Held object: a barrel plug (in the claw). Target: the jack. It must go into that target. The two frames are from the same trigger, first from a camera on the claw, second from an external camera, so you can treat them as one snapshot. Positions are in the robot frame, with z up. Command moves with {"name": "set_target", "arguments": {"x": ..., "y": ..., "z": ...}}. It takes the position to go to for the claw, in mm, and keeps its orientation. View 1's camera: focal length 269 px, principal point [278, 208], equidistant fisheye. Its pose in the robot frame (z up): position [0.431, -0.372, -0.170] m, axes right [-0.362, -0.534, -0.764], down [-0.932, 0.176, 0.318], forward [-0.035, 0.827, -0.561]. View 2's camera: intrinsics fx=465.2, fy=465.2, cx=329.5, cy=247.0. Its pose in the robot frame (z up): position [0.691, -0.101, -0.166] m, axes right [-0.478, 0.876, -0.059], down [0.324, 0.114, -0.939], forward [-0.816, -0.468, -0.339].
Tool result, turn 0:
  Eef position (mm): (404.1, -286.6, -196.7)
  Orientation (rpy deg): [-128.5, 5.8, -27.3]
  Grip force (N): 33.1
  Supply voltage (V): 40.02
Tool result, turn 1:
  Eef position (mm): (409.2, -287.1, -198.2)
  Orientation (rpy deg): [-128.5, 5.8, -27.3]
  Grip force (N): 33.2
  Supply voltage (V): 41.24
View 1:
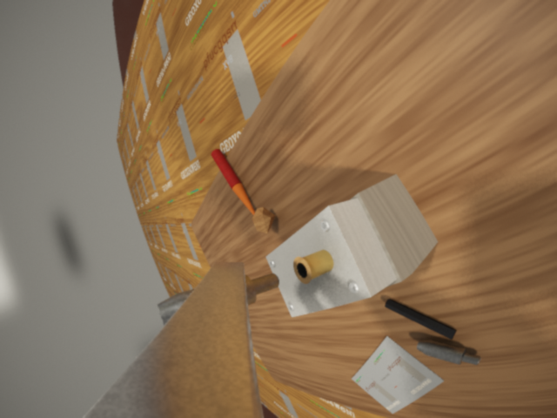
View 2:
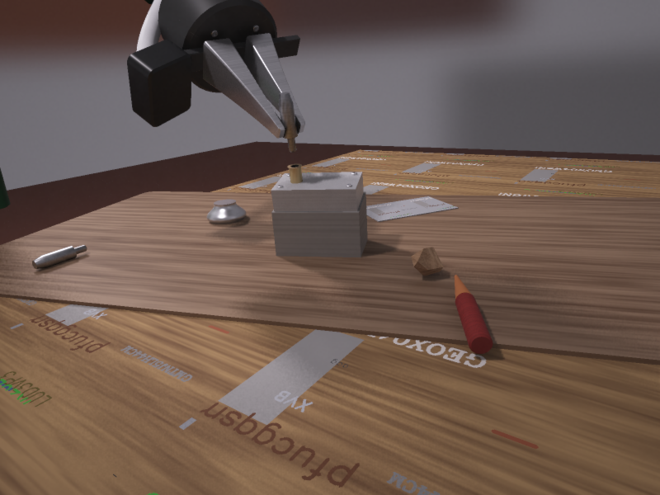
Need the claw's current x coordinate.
409.2 mm

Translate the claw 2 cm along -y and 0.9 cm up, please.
{"name": "set_target", "arguments": {"x": 409.2, "y": -307.1, "z": -189.2}}
